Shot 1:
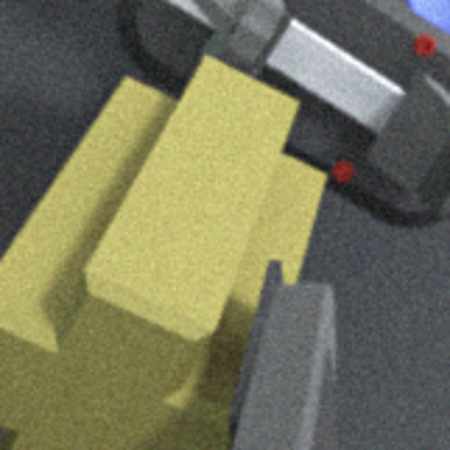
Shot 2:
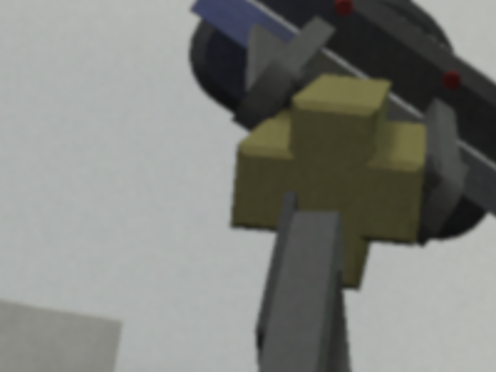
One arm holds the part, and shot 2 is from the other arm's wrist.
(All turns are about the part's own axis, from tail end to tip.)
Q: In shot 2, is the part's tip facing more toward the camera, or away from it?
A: Toward

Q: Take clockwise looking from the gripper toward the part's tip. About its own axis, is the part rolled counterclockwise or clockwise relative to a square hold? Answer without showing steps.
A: Clockwise

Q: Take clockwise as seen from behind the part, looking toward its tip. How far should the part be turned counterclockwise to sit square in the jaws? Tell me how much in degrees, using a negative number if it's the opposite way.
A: 29

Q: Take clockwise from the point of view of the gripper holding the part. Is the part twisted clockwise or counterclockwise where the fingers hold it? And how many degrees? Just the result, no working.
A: 29° clockwise
